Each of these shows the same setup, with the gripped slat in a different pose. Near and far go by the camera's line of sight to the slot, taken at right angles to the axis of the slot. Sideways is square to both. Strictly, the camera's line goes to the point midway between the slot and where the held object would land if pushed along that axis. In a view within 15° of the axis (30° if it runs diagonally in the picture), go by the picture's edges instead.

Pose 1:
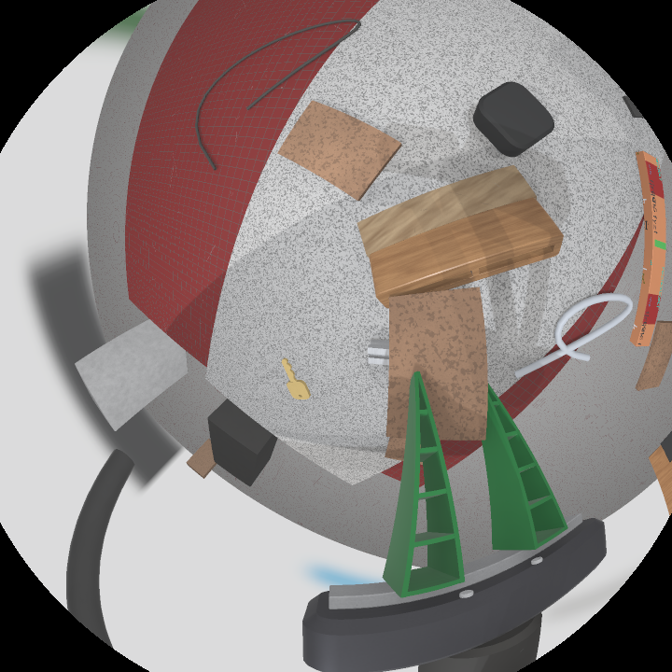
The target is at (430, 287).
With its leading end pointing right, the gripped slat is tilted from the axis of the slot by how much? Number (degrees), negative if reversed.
+11
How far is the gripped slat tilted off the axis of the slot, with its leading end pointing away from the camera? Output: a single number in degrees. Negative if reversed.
-7
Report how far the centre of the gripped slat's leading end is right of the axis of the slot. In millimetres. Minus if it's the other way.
+0.8
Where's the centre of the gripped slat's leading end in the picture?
(434, 293)
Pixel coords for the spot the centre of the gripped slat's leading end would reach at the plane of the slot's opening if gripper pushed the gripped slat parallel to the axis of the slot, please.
(430, 283)
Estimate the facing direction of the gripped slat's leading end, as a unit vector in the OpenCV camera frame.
[0.05, -0.97, 0.22]

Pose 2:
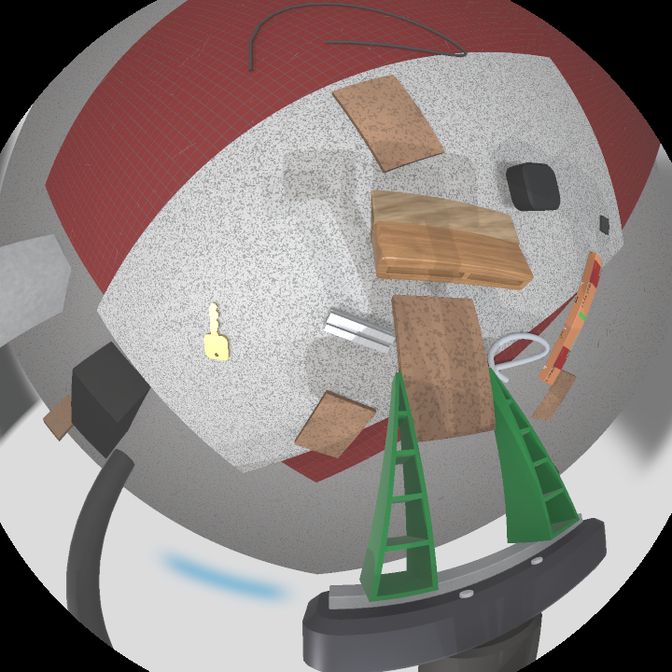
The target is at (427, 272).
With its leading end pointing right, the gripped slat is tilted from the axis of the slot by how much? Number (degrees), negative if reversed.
0
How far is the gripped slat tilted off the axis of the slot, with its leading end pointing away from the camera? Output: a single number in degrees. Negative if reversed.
0
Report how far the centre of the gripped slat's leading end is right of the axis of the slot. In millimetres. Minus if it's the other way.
0.0
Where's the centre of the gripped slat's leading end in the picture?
(434, 298)
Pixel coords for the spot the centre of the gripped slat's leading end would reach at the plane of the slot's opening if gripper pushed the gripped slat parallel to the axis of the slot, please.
(427, 272)
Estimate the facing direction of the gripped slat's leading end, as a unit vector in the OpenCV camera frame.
[0.00, -0.93, 0.38]

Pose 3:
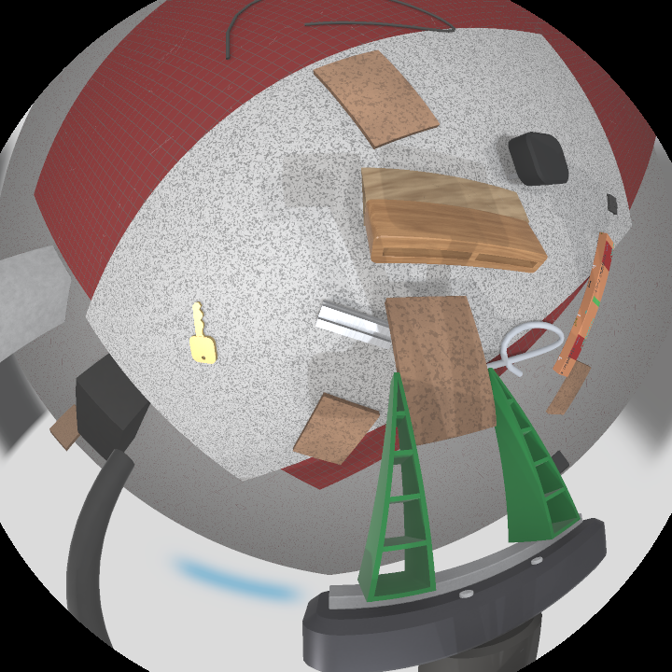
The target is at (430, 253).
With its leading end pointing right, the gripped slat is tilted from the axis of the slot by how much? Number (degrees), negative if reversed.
-2
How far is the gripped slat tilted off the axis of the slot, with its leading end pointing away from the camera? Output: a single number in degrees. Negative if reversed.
-1
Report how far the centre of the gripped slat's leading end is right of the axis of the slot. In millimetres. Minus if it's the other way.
-9.0
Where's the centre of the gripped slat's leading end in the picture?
(427, 298)
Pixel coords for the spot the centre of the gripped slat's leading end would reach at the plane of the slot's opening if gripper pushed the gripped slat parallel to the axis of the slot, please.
(422, 276)
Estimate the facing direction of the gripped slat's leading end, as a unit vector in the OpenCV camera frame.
[-0.08, -0.92, 0.37]
